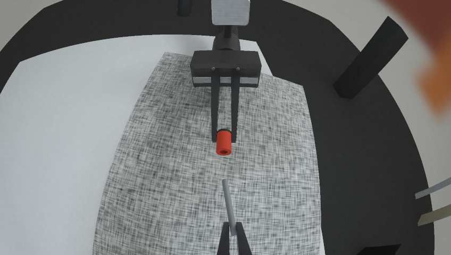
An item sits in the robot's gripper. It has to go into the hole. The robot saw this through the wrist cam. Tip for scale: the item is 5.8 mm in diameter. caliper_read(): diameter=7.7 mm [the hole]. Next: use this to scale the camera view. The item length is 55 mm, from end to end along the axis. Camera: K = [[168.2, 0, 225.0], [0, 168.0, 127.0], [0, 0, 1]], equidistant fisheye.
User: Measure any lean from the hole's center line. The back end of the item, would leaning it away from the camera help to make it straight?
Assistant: No
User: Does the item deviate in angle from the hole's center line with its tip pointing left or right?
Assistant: left
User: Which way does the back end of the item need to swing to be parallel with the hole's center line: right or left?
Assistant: left
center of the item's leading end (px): [224, 178]
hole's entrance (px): [223, 152]
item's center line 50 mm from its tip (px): [233, 230]
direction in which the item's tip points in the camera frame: [-0.16, -0.86, 0.49]
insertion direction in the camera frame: [0.02, -0.81, 0.59]
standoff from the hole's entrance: 27 mm
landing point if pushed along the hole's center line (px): [224, 153]
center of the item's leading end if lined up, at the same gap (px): [223, 177]
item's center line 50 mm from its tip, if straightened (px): [223, 231]
